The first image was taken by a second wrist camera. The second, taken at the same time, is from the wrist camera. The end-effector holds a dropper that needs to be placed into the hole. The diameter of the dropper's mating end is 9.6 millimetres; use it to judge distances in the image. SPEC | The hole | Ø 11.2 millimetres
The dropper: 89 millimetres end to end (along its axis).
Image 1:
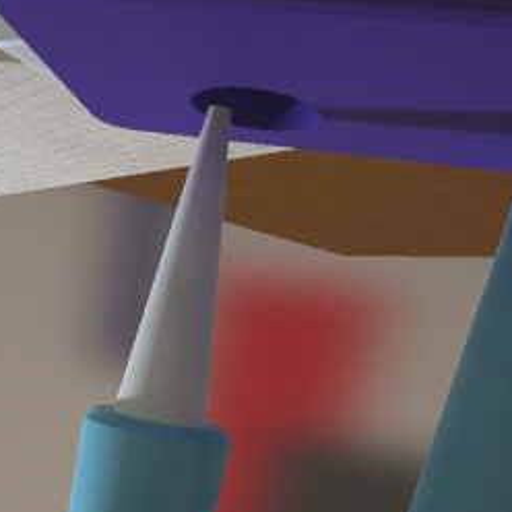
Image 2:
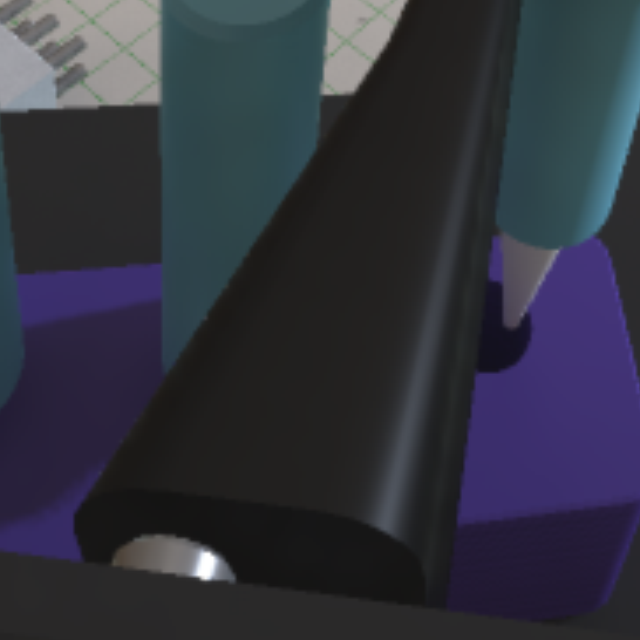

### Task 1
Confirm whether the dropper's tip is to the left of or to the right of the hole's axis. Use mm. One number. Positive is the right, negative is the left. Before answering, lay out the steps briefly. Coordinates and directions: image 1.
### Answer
Tip at (220, 109), hole at (254, 110)
Gap along the axis ≈ 0.2 mm
Pushed straight in, it lands at (220, 107)
Its miss has a component of 34.1 px to the left
Scale that way ≈ 11.55 px/mm
Offset = 34.1 / 11.55 = 3.0 mm
Answer: -3.0
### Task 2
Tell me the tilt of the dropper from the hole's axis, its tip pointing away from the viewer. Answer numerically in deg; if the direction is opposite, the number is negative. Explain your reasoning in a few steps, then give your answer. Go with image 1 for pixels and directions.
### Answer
Tip at (220, 109)
30 mm back along its center line: (153, 453)
If it were straight, that would be at (153, 453)
The difference has a component of 0.0 px away from the viewer
At about 1.45 px/mm, that's 0.0 / 1.45 = 0.0 mm
Its rear end leans asin(0.0 / 30) = 0° that way
Answer: 0
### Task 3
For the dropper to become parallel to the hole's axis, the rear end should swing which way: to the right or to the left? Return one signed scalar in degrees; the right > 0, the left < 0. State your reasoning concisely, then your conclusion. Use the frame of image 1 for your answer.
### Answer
Tip at (220, 109)
30 mm back along its center line: (153, 453)
If it were straight, that would be at (153, 453)
The difference has a component of 0.0 px to the left
At about 9.69 px/mm, that's 0.0 / 9.69 = 0.0 mm
Its rear end leans asin(0.0 / 30) = 0° that way
Answer: 0
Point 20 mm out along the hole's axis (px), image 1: (203, 354)
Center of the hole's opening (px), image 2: (486, 324)
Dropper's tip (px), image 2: (510, 321)
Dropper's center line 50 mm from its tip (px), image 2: (578, 45)
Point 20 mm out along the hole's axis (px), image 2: (509, 226)
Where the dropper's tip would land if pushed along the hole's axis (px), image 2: (510, 321)
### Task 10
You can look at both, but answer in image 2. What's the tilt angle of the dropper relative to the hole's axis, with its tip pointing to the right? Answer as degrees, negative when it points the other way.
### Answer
0
